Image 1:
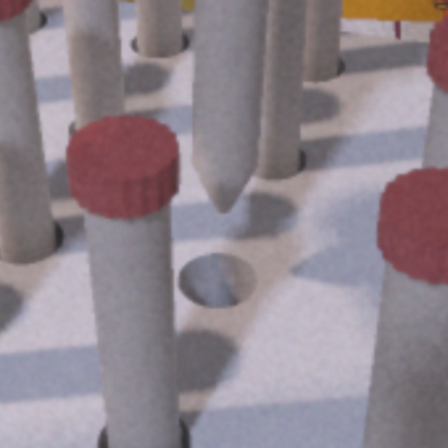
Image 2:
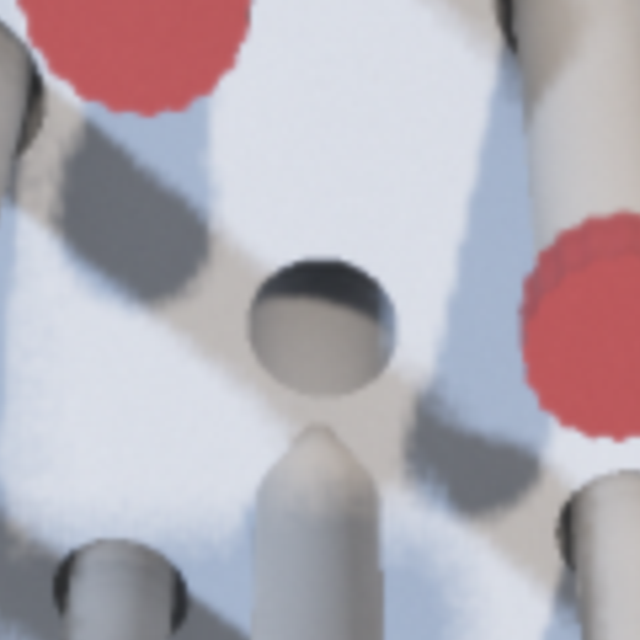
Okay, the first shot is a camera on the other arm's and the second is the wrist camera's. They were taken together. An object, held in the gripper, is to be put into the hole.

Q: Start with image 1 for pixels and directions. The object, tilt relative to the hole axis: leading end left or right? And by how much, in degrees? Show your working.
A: Leading end at [223, 208]
30 mm back along its center line: [229, 52]
If it were straight, that would be at [222, 55]
The difference has a component of 6.8 px right
At about 6.59 px/mm, that's 6.8 / 6.59 = 1.0 mm
Its back end leans asin(1.0 / 30) = 2° that way, so its leading end points left
Answer: 2° left
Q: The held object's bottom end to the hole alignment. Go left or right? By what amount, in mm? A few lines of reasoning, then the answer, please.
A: Leading end at [223, 208], hole at [217, 279]
Gap along the axis ≈ 16.2 mm
Pushed straight in, it lands at [223, 278]
Its miss has a component of 5.6 px right
Scale that way ≈ 5.61 px/mm
Offset = 5.6 / 5.61 = 1.0 mm
Answer: 1.0 mm left
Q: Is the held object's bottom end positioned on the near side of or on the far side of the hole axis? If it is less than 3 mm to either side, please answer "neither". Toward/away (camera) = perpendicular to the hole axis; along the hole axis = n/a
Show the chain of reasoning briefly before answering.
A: Image 1: leading end at [223, 208], hole at [217, 279]
Image 2: leading end at [318, 435], hole at [322, 329]
Let g be the gap along the axis, d the offset away from image 1's camera, and s the offset to the right in image 1
s ≈ 1.0 mm
In image 1 it looks 12.0 mm out along the axis: 0.73 g + 0.68 d = 12.0
In image 2 it looks 0.0 mm across the axis (right is positive): 0.97 d - 0.26 s = 0.0
Solving: g = 16.2 mm, d = 0.3 mm
Answer: neither
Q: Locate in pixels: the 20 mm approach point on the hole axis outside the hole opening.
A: [217, 192]
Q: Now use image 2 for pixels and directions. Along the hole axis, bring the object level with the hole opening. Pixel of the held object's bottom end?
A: [322, 339]
